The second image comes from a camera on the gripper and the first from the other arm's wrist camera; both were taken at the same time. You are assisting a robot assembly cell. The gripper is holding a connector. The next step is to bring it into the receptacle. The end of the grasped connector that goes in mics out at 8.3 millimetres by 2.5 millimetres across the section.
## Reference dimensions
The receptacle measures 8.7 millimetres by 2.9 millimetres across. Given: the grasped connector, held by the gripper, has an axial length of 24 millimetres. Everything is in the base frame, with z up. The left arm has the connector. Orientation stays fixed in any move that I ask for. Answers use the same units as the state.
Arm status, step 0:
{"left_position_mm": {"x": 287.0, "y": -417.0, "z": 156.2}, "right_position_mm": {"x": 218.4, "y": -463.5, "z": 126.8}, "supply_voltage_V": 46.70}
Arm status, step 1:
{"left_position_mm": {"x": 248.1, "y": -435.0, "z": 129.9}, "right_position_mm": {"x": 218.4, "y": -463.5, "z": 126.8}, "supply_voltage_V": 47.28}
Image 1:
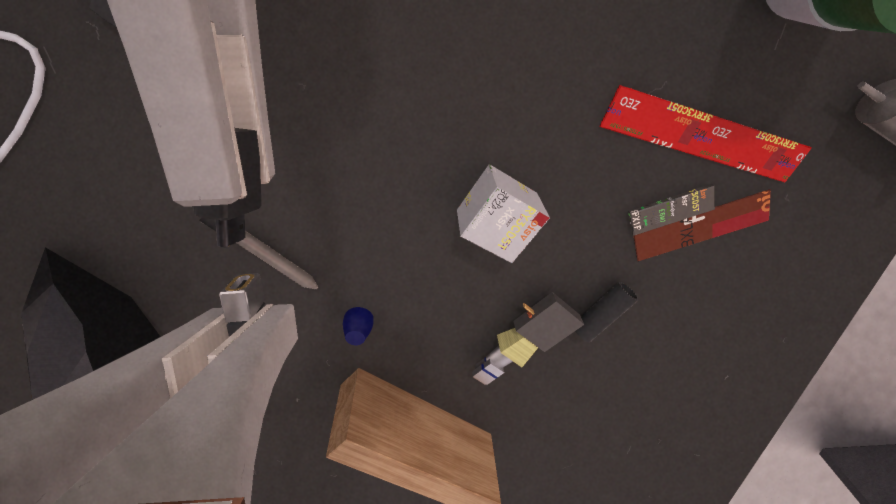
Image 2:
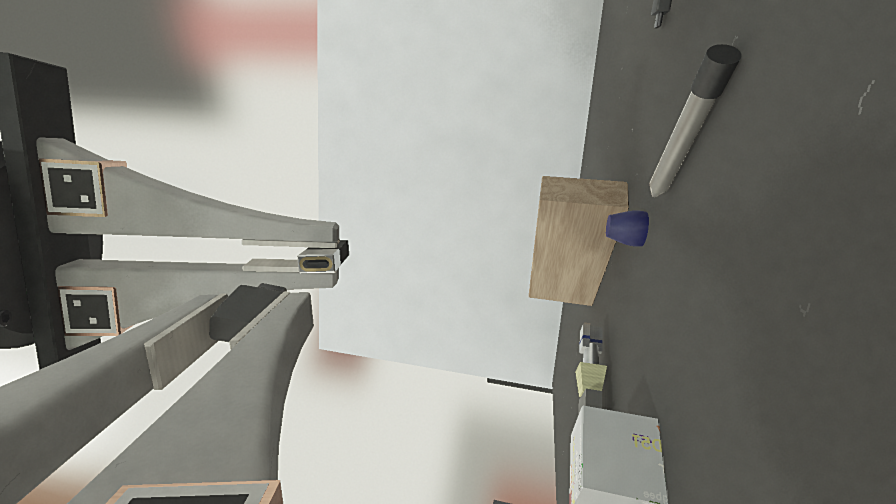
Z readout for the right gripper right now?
126.8 mm

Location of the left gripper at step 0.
{"x": 287.0, "y": -417.0, "z": 156.2}
